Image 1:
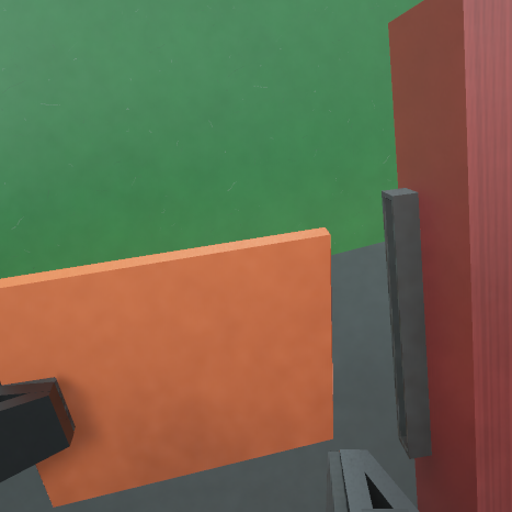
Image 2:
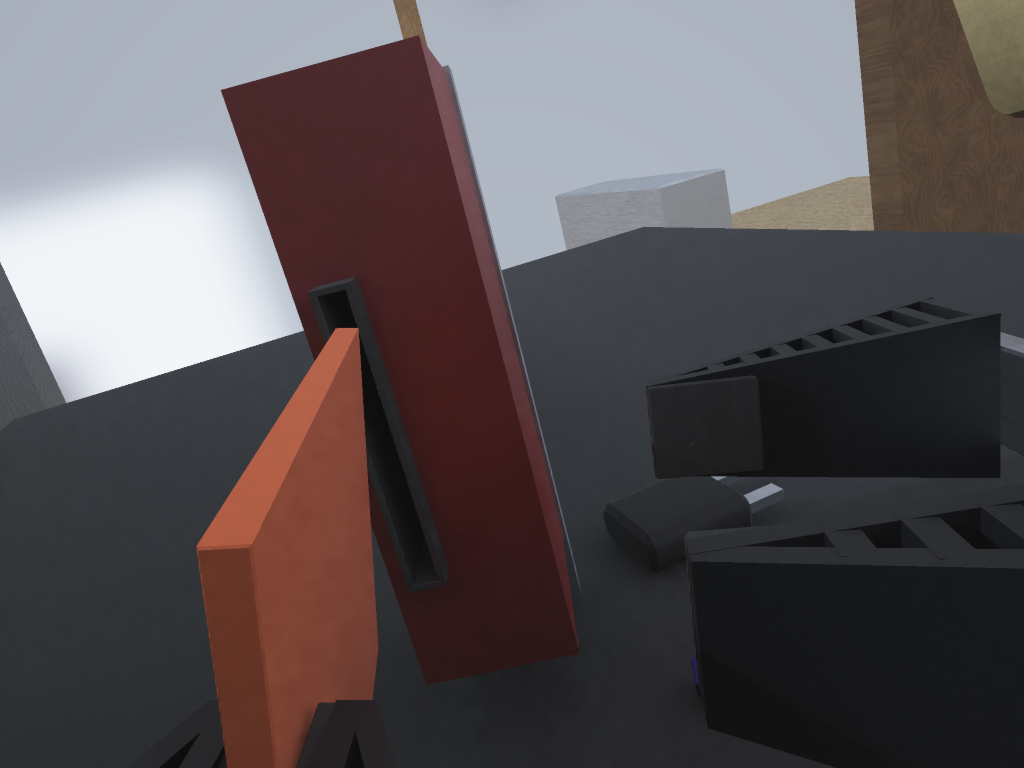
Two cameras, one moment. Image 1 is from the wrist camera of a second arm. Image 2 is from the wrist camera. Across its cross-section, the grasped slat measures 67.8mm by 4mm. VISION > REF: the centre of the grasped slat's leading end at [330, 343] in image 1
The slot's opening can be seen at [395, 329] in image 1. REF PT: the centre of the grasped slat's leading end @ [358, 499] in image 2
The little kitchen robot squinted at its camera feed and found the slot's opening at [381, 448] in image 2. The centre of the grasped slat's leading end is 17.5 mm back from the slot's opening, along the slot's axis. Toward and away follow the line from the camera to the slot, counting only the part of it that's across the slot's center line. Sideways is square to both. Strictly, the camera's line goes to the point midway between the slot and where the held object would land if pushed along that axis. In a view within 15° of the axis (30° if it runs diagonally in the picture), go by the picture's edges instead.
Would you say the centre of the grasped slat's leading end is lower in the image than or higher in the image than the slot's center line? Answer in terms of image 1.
lower
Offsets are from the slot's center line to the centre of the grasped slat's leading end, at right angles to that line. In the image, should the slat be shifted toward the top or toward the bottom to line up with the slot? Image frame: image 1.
Toward the top
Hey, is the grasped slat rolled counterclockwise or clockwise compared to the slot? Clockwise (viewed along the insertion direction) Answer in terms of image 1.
clockwise
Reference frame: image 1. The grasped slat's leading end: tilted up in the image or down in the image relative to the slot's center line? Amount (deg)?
3 deg up
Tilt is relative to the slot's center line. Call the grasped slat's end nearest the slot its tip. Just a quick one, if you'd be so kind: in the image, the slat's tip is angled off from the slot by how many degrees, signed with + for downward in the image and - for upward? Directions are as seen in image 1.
-3°
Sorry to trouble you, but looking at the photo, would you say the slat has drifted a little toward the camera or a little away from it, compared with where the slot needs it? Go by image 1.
away
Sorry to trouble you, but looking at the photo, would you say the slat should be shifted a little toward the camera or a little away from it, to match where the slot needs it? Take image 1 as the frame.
toward
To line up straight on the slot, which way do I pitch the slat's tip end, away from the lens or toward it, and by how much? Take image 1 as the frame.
Toward the lens, 6°
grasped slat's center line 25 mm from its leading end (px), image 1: [237, 363]
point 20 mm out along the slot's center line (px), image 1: [321, 340]
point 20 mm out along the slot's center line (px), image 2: [363, 491]
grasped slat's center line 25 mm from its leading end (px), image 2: [343, 568]
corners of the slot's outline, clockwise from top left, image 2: [317, 297], [345, 290], [438, 580], [413, 586]
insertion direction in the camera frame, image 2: [0.00, -0.31, 0.95]
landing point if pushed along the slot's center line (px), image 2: [375, 461]
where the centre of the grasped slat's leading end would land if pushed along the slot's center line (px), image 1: [393, 334]
